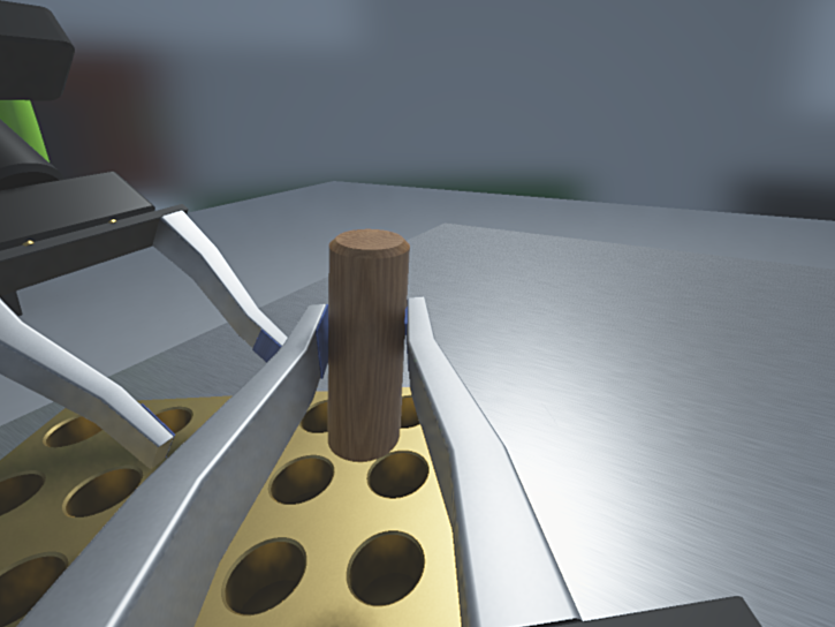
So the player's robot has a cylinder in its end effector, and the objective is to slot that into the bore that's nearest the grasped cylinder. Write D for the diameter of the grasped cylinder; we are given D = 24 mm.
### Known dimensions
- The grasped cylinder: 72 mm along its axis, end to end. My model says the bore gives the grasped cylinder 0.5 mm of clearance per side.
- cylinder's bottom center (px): (364, 439)
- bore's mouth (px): (386, 565)
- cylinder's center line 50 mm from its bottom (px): (368, 305)
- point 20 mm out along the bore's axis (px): (382, 518)
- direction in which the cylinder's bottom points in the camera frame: [-0.08, 0.96, 0.25]
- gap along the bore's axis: 43.0 mm
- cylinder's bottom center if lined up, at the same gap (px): (377, 459)
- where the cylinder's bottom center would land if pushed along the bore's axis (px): (373, 540)

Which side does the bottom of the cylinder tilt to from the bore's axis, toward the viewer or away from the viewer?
away

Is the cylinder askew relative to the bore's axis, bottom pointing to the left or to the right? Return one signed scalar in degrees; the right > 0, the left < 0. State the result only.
-6

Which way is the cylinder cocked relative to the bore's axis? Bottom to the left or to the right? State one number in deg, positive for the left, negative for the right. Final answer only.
+6

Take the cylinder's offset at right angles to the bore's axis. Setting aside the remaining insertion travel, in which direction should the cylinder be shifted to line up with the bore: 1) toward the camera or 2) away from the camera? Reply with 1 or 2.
1

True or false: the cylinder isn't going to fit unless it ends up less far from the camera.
True

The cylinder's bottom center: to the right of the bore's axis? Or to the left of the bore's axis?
left

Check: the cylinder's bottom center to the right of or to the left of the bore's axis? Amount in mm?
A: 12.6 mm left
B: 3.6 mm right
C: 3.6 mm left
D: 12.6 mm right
C
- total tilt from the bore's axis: 6°
